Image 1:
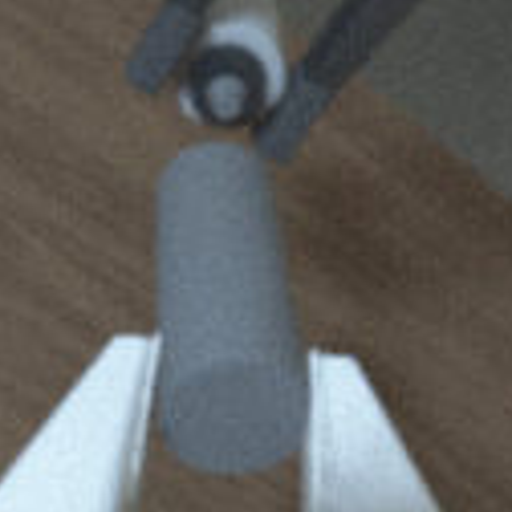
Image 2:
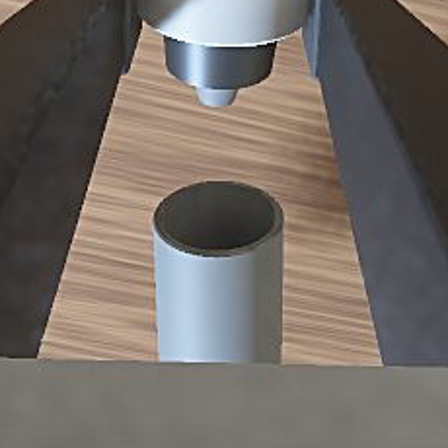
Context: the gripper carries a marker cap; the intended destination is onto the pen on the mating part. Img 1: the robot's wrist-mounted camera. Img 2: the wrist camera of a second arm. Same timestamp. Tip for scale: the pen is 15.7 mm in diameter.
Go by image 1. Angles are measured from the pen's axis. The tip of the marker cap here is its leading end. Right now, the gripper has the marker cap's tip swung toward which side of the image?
Left

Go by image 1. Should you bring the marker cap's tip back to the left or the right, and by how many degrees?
The right, 4°

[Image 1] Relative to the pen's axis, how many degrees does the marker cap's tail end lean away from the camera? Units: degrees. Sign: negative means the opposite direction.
+1

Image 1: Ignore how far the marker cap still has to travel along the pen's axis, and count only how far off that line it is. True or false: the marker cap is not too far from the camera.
False
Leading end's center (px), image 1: [215, 192]
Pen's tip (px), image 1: [226, 107]
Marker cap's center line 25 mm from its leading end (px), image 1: [223, 280]
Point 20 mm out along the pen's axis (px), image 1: [225, 159]
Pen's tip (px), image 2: [217, 98]
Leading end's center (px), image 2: [218, 215]
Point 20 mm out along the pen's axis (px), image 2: [209, 222]
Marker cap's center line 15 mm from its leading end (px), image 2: [219, 298]
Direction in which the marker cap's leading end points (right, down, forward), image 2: [0.00, -0.93, -0.36]
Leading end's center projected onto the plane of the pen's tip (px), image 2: [226, 81]
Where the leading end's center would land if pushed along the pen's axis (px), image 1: [217, 131]

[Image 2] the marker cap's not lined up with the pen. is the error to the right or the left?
to the right

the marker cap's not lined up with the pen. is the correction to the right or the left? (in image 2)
to the left

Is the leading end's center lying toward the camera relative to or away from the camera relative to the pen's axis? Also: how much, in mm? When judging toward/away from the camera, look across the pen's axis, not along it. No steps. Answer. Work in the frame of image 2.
5 mm away

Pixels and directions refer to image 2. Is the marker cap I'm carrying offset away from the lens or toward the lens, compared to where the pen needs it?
It's offset away from the lens.
